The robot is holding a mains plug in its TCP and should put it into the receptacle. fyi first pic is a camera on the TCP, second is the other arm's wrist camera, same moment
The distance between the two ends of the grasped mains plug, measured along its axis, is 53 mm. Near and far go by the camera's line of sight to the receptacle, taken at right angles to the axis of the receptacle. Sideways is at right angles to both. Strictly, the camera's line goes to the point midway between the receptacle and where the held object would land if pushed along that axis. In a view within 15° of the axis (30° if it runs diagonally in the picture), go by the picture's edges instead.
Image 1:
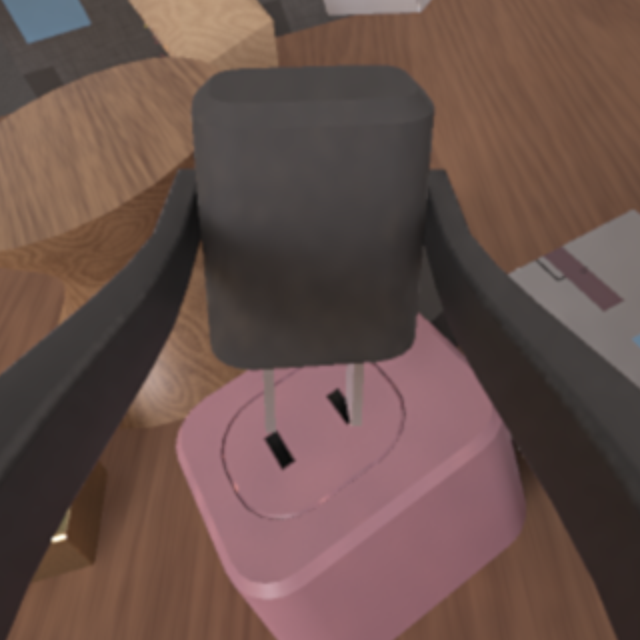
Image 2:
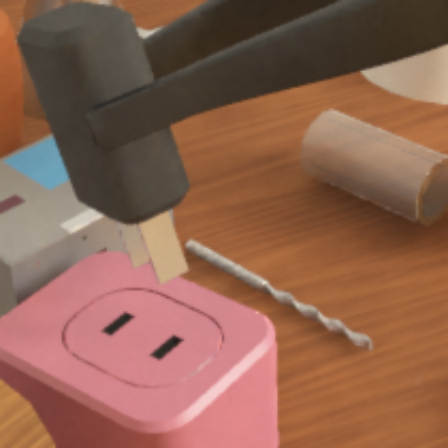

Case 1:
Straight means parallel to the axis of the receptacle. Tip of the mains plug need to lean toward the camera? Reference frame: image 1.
No
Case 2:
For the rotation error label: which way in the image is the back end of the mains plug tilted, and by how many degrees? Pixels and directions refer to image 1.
Right, 19.0°
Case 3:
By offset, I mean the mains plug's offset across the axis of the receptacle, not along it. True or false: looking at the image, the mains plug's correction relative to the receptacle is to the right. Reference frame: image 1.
False
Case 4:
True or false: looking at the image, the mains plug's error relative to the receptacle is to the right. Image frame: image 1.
True
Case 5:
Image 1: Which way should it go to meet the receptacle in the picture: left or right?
Left
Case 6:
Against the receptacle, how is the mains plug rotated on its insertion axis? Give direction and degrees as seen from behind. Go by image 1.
Clockwise 22.2°
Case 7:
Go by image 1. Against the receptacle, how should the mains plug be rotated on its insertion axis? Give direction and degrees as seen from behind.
Anticlockwise 22.2°
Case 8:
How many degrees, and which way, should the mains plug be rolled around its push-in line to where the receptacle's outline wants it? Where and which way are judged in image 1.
22.2° counterclockwise.
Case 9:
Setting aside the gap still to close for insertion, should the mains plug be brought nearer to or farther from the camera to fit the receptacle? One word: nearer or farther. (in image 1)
farther
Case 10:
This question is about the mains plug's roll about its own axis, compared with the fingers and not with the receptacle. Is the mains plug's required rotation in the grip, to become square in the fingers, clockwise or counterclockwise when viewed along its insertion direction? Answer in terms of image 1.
Clockwise
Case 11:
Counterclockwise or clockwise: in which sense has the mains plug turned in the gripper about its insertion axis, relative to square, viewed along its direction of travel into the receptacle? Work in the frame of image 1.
Counterclockwise
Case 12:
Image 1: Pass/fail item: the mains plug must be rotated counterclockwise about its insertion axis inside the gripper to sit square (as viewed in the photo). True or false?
False
